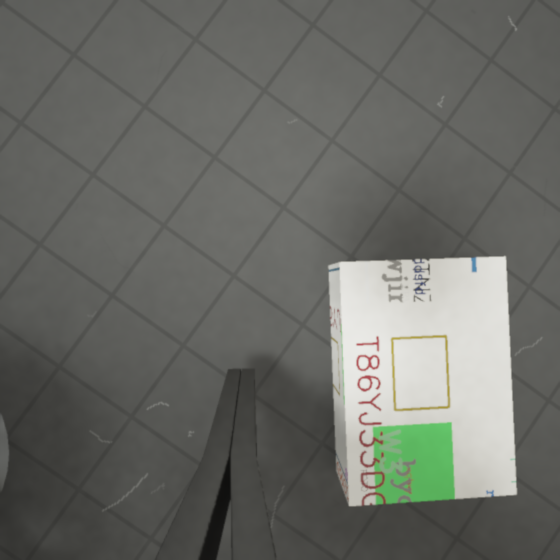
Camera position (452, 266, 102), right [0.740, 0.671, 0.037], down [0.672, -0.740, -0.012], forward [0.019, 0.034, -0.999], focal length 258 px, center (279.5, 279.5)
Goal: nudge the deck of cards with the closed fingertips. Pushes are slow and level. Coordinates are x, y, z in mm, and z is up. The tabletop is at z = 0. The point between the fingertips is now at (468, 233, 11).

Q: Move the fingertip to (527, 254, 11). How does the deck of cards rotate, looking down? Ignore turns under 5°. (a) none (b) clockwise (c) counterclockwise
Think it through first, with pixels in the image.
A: The push goes from (242, 384) to (404, 449).
In the image, it goes mostly right.
The center of mass is at (415, 371). Projected to the push's height, it's at (419, 373).
The push's line passes below the center of mass.
Pushing right, below the center of mass, turns it counterclockwise.
Answer: c

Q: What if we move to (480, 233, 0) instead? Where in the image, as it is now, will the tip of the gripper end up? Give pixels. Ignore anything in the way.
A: (268, 394)

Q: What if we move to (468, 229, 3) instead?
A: (237, 384)
